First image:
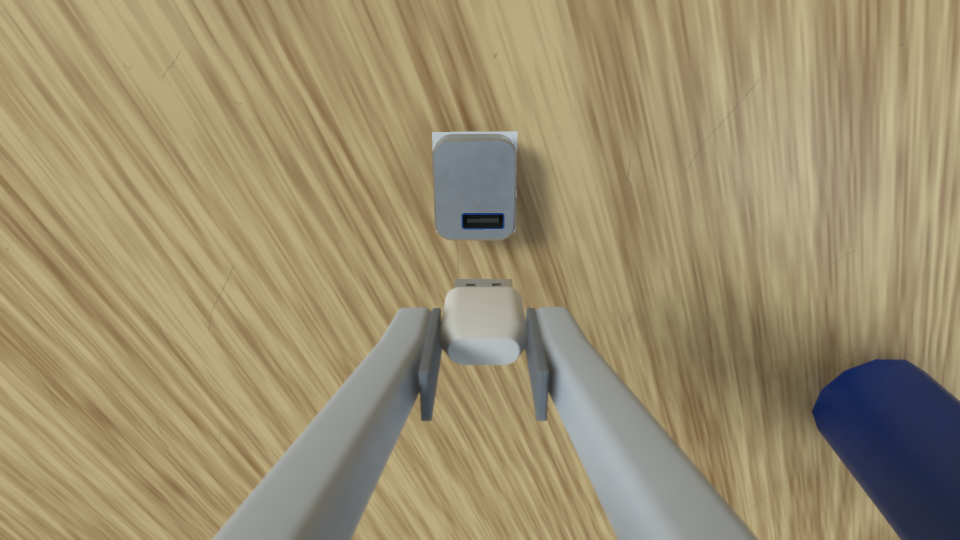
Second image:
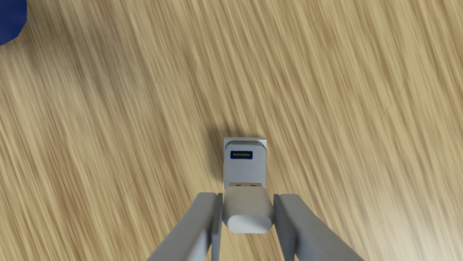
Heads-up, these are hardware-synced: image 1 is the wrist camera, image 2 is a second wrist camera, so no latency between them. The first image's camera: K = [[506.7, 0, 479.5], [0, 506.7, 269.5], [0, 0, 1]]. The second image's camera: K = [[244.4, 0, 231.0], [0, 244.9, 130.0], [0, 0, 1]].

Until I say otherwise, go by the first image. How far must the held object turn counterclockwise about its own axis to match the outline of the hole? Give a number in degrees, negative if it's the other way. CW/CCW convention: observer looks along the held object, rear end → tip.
0
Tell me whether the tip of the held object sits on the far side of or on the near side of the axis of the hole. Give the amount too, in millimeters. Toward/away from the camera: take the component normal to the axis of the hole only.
0 mm
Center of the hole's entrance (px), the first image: (483, 221)
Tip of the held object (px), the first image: (483, 287)
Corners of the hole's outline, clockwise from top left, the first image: (462, 214), (503, 214), (503, 227), (462, 228)
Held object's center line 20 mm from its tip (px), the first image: (483, 316)
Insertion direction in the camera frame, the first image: [0.01, -0.37, 0.93]
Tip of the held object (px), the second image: (245, 187)
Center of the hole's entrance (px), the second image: (241, 154)
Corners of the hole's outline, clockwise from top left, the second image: (230, 151), (252, 151), (252, 158), (230, 158)
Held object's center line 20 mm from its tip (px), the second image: (247, 203)
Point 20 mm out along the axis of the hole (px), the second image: (242, 161)
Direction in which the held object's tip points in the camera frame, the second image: [0.01, -0.15, 0.99]
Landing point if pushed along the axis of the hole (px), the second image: (241, 155)
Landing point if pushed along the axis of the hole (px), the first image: (483, 221)
